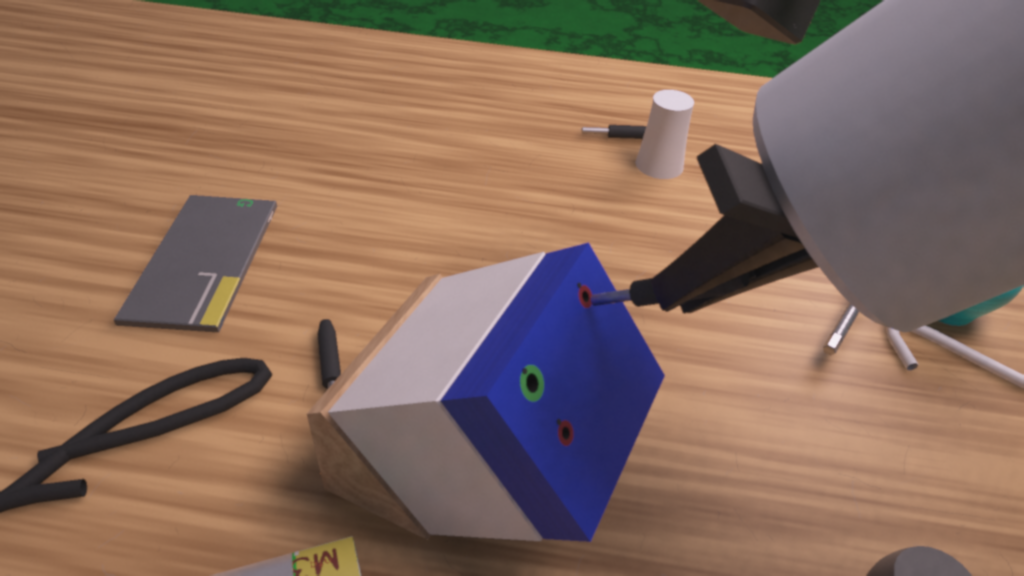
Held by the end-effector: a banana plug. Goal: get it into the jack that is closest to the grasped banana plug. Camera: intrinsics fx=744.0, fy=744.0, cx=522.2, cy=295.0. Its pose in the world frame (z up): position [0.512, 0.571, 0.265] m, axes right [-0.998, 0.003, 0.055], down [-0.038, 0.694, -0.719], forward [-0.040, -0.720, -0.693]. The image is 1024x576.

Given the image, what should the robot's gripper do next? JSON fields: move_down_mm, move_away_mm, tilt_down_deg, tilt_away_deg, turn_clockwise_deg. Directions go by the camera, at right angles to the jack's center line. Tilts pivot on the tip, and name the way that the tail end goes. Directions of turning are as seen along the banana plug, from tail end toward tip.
{"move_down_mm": -1.8, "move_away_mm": -0.1, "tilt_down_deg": -2, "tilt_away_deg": 3, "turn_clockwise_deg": 0}
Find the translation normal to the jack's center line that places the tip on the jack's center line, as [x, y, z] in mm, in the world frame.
[0.5, -1.1, 1.3]
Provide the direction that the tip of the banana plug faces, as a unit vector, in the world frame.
[0.69, -0.40, -0.60]
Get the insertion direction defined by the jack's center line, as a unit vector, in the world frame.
[0.72, -0.35, -0.60]
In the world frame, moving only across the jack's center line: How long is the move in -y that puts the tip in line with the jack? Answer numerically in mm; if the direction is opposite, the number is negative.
1.1
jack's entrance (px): (585, 296)
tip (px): (593, 300)
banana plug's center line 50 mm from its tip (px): (727, 279)
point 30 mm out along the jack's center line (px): (662, 281)
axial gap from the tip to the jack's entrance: 2.6 mm
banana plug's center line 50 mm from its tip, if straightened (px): (730, 273)
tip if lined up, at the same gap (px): (591, 295)
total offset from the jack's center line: 1.8 mm
